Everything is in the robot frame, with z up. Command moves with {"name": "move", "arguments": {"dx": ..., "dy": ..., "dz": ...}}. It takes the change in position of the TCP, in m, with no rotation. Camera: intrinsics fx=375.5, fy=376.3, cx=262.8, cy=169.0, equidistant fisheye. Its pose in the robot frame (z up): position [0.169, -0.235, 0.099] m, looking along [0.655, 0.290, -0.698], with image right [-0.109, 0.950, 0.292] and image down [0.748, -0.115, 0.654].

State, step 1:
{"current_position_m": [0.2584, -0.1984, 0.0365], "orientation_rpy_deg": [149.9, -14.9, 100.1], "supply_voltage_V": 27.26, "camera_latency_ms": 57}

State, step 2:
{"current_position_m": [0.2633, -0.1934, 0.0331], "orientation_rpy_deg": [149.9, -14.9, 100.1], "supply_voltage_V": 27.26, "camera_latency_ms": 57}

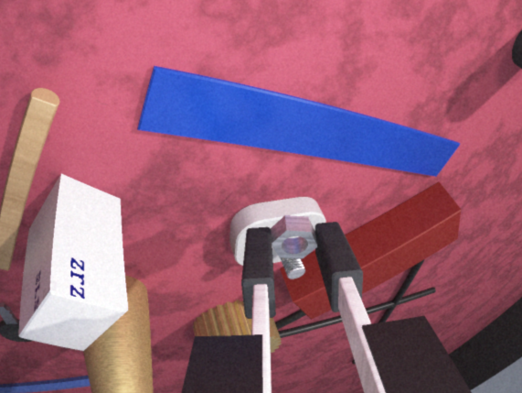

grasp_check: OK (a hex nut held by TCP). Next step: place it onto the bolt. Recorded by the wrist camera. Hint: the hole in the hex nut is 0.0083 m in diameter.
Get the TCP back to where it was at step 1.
{"name": "move", "arguments": {"dx": -0.0049, "dy": -0.0050, "dz": 0.0034}}
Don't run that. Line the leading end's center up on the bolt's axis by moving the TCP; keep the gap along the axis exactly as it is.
{"name": "move", "arguments": {"dx": 0.0371, "dy": 0.0101, "dz": 0.0000}}
